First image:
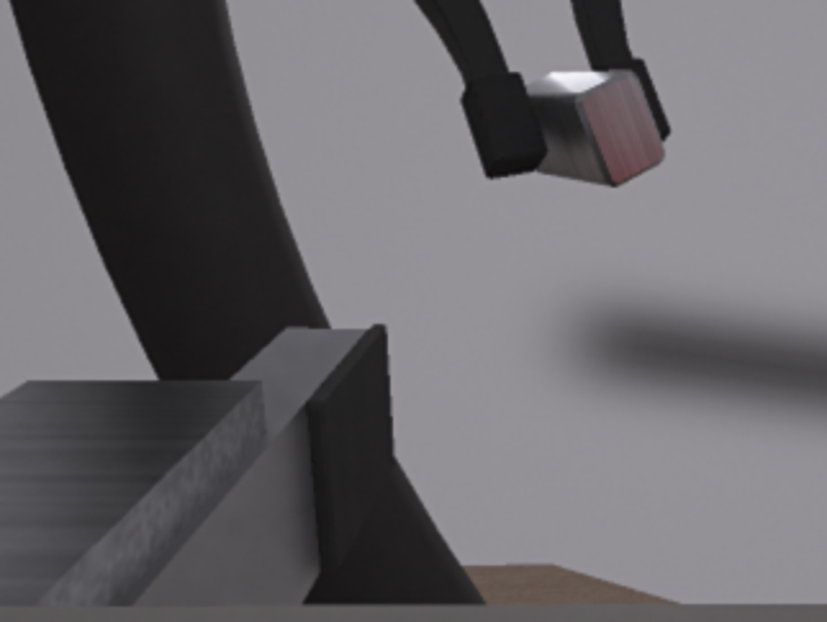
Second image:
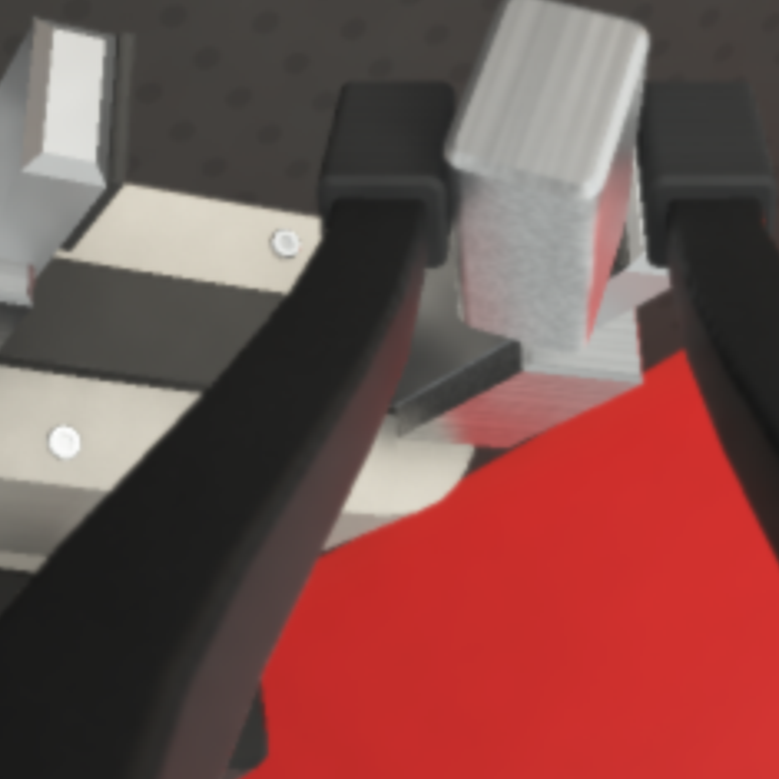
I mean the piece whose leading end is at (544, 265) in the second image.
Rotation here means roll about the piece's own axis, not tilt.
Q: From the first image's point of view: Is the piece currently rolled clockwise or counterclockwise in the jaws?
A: counterclockwise
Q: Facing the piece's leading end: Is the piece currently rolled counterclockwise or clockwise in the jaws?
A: counterclockwise
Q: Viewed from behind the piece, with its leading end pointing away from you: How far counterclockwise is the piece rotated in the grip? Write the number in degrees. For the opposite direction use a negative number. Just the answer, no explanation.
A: -16.6
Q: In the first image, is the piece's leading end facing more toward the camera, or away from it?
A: toward
